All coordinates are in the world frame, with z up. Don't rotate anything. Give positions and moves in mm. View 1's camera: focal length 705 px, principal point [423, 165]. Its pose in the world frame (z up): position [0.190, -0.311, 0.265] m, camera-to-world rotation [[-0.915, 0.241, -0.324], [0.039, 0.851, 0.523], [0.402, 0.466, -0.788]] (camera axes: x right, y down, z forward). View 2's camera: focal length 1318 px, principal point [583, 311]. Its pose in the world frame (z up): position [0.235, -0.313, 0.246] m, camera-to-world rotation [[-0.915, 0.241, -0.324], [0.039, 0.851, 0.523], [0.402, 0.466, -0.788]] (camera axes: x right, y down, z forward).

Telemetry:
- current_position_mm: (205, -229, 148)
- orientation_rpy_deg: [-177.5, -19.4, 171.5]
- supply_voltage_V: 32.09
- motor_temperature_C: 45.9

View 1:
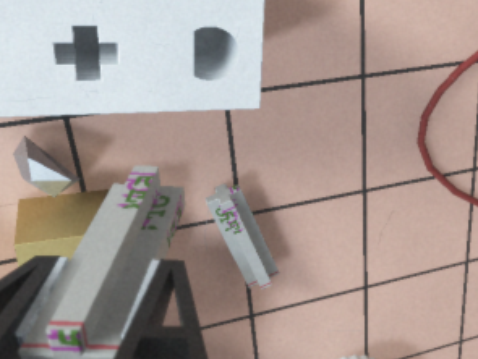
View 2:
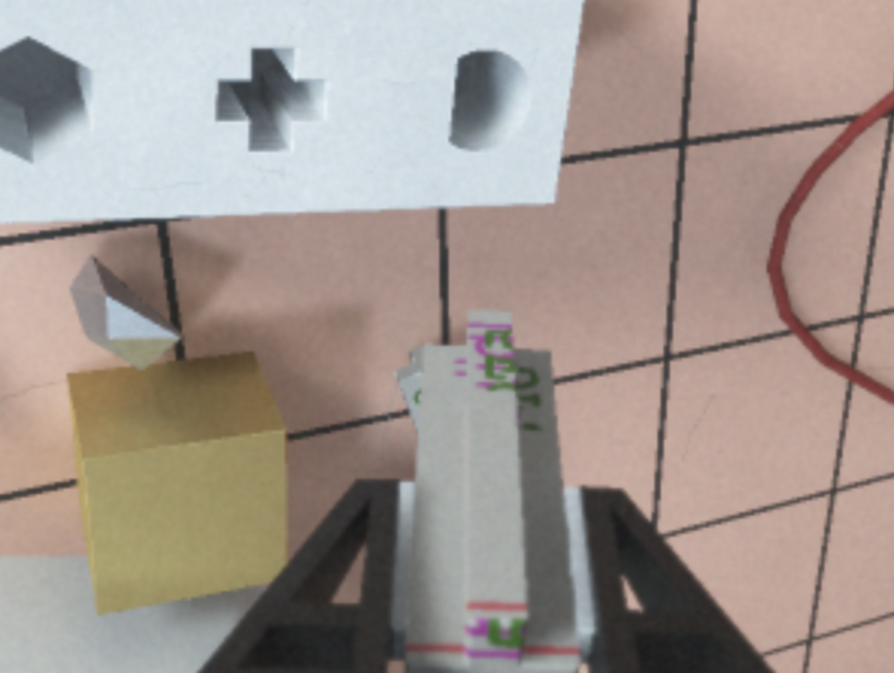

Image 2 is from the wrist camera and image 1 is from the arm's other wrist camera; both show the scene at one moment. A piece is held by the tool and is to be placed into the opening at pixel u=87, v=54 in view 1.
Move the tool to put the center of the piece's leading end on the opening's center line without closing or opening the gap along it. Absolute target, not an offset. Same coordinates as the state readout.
(214, -239, 148)

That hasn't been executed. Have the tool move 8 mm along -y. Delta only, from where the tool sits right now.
(0, -8, 0)

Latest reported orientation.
[-177.5, -19.4, 171.5]
